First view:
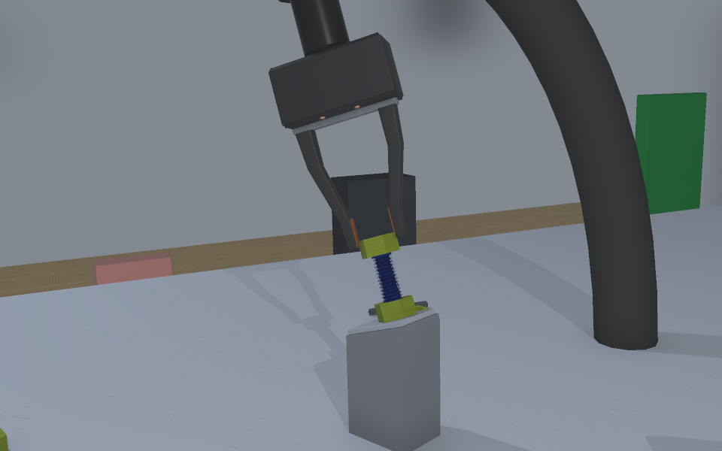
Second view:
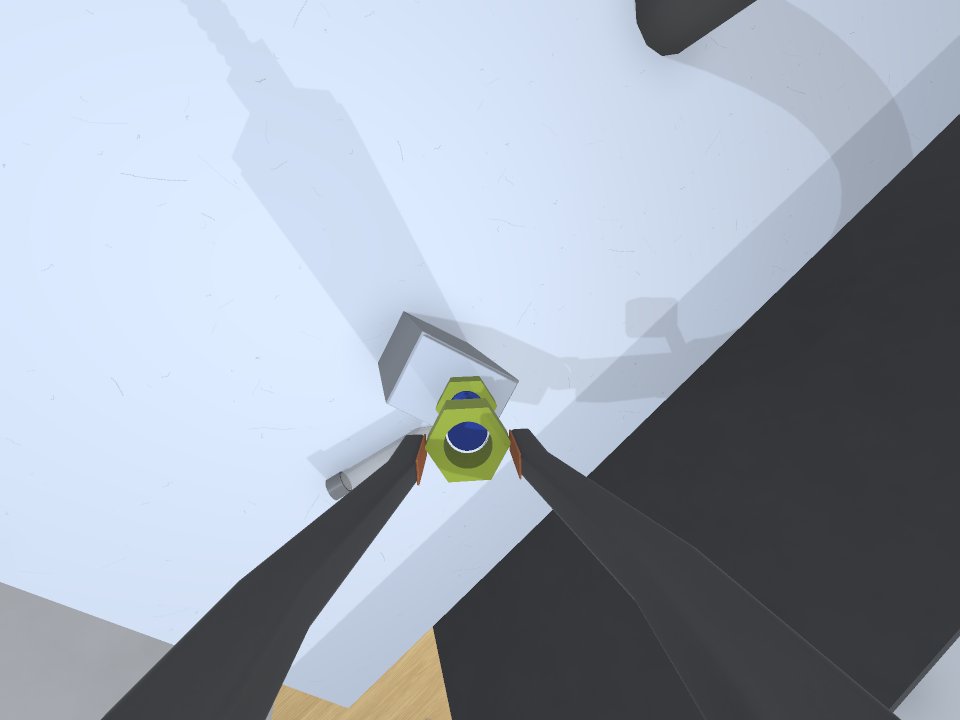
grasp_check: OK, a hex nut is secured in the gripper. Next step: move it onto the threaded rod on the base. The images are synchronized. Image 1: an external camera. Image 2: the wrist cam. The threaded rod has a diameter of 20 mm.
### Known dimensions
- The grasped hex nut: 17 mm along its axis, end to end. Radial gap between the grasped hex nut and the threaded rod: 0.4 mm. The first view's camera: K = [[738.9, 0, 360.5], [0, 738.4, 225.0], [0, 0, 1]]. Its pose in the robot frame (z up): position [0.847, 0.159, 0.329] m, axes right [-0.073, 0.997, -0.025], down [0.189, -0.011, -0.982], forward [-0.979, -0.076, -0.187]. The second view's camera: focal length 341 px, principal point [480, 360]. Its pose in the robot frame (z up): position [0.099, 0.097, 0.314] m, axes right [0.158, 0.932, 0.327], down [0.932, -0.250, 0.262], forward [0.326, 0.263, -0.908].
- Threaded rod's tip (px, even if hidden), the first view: [381, 254]
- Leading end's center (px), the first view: [381, 254]
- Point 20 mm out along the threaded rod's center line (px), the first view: [375, 233]
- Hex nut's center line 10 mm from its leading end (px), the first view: [378, 244]
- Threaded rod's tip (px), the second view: [467, 431]
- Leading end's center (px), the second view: [467, 431]
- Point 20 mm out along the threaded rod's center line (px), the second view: [468, 447]
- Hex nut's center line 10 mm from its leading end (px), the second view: [467, 439]
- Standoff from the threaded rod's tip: 0.1 mm
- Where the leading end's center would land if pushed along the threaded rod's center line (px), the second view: [467, 431]
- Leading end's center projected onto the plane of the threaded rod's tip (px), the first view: [381, 254]
